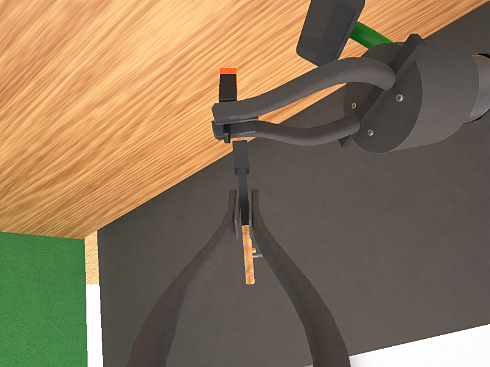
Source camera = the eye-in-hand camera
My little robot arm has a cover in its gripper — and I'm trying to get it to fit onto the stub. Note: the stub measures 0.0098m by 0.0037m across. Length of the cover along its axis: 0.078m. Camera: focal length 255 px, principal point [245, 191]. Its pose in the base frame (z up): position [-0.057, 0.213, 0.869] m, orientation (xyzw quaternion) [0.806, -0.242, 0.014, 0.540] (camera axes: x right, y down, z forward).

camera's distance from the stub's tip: 15.8 cm
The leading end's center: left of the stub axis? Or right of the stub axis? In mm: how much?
7.9 mm right
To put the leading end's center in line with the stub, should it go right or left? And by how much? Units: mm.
7.9 mm left
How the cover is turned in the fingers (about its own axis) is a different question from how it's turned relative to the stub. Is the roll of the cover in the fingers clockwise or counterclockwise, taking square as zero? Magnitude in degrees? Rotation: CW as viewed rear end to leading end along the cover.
3 degrees clockwise
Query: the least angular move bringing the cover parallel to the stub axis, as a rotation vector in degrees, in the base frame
[-12, 0, -4]
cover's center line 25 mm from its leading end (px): [243, 185]
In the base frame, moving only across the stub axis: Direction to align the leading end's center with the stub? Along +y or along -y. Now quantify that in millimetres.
2.8 mm +y
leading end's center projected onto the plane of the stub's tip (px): [239, 139]
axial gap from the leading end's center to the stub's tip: 4.3 mm
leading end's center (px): [239, 145]
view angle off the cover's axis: 67 degrees
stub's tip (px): [226, 139]
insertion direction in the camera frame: [0.00, -0.91, 0.42]
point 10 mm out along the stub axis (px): [226, 153]
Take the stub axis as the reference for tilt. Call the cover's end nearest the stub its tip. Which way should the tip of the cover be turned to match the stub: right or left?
Right
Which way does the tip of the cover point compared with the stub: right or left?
Left
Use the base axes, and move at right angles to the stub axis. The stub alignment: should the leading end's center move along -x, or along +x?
-x
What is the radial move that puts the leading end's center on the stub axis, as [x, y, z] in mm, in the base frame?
[-7.1, 2.8, -2.3]
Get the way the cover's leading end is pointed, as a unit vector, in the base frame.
[0.27, 0.13, -0.95]
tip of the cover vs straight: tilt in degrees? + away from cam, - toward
-12°
